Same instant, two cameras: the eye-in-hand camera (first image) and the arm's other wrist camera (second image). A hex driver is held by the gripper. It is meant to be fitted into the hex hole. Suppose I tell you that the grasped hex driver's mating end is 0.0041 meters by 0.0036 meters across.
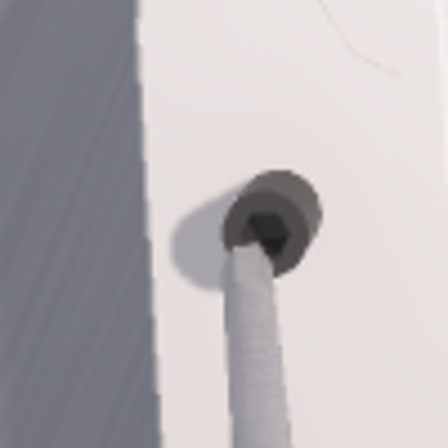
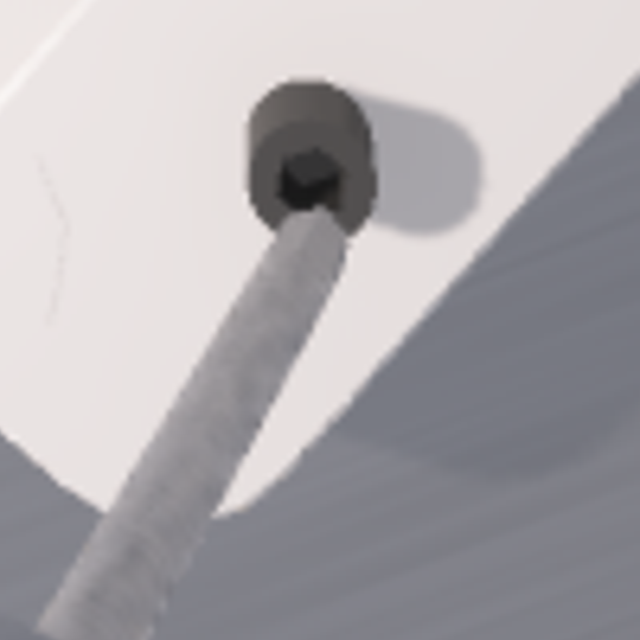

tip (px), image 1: (246, 266)
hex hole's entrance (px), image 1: (265, 234)
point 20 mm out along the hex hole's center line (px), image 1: (212, 318)
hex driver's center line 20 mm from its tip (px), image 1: (253, 350)
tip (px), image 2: (315, 242)
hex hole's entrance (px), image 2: (312, 184)
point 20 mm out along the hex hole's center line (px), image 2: (323, 345)
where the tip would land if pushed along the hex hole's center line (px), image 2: (311, 182)
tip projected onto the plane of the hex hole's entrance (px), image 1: (266, 234)
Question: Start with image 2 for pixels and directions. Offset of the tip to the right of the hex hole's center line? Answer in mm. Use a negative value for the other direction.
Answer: 0.0
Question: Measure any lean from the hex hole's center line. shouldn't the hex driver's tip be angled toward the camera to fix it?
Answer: yes
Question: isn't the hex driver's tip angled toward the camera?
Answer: no
